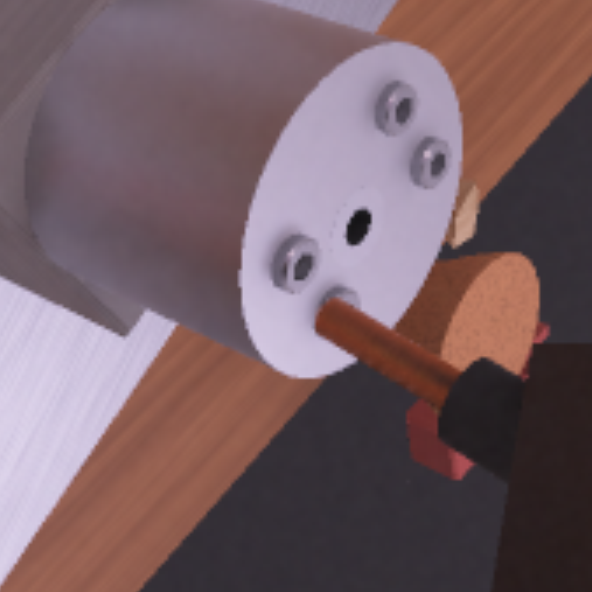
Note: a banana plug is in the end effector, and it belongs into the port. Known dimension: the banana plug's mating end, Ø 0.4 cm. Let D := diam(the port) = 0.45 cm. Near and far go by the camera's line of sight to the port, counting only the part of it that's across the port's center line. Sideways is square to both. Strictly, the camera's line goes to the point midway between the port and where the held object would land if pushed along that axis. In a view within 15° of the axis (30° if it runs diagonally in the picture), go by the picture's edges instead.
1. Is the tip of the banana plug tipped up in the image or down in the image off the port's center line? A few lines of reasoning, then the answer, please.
Tip at (324, 313)
20 mm back along its center line: (482, 410)
If it were straight, that would be at (488, 384)
The difference has a component of 26.9 px down in the image
At about 11.49 px/mm, that's 26.9 / 11.49 = 2.3 mm
Its back end leans asin(2.3 / 20) = 7° that way, so its tip points up in the image
So: up
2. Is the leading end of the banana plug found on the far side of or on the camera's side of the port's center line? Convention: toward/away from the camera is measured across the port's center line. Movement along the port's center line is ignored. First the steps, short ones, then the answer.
Tip at (324, 313), port at (358, 226)
Gap along the axis ≈ 12.7 mm
Pushed straight in, it lands at (231, 273)
Its miss has a component of 97.6 px towards the camera
Scale that way ≈ 5.34 px/mm
Offset = 97.6 / 5.34 = 18.3 mm
So: camera's side
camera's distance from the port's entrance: 17.8 cm
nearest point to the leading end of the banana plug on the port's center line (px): (446, 260)
